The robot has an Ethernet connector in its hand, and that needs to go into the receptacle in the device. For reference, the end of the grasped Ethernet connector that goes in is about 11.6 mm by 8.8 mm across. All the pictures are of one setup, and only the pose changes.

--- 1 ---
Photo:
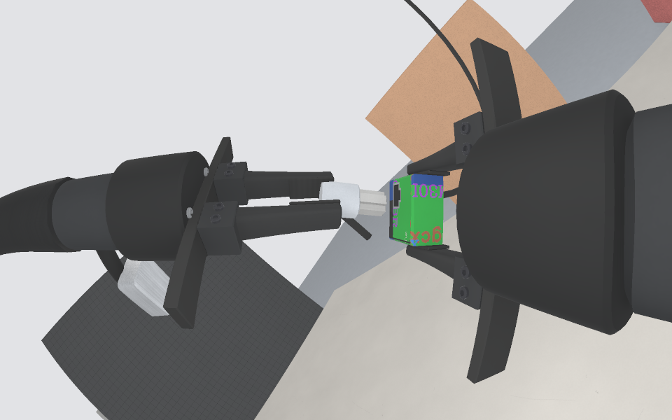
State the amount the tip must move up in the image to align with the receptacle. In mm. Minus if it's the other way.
+5.0
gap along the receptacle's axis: 7.7 mm

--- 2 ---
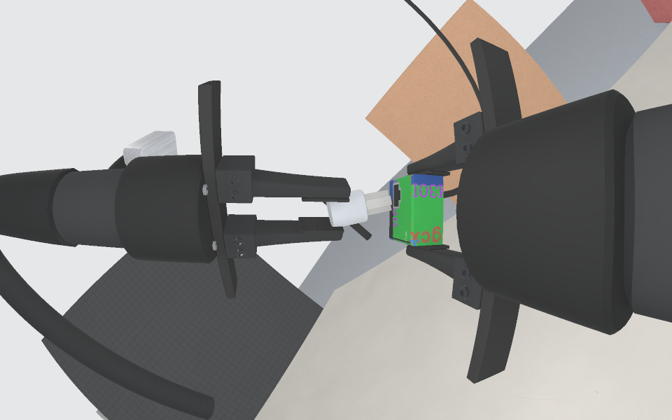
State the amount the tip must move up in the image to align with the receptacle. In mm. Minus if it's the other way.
+2.7
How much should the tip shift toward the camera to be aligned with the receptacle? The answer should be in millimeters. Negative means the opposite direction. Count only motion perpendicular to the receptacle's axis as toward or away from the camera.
+5.9
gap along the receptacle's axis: 2.6 mm
